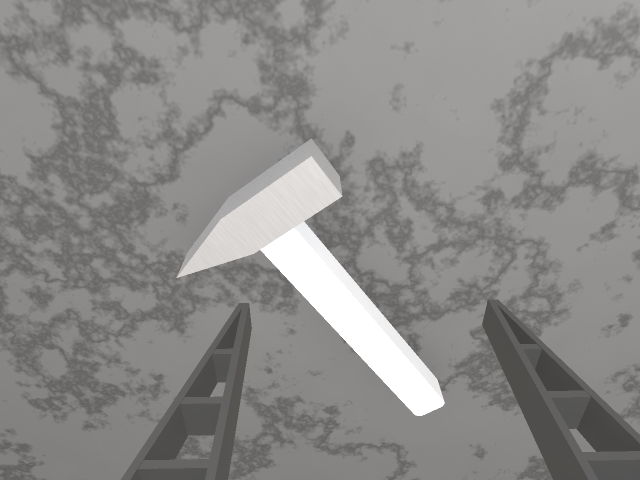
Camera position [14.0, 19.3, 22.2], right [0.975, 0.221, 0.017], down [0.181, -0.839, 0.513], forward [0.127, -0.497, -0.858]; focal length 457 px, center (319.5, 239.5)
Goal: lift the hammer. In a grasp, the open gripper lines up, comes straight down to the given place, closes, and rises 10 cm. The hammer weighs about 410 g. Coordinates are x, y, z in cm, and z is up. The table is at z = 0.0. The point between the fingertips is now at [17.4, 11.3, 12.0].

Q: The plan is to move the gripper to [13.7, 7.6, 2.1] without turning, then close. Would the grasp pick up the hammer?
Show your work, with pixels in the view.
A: Open fingertips: [189, 231] and [324, 229]
Their height above the table: 2.1 cm
Way in: clear.
The fingers overlap it by 0.4 cm from their tips.
Width at the pads: 4.6 cm
Once gripped, the pads press on it about 10° from head-on.
Weight: about 410 g
Center of mass: [276, 222], 1.4 cm horizontally from the middle of where it's gripped
The pads can hold that.
Answer: Yes.

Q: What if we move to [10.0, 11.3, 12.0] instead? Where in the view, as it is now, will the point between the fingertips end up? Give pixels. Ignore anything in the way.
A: [102, 269]

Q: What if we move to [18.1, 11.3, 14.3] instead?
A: [402, 379]

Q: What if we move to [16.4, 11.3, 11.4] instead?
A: [332, 295]

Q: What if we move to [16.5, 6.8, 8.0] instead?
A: [305, 329]
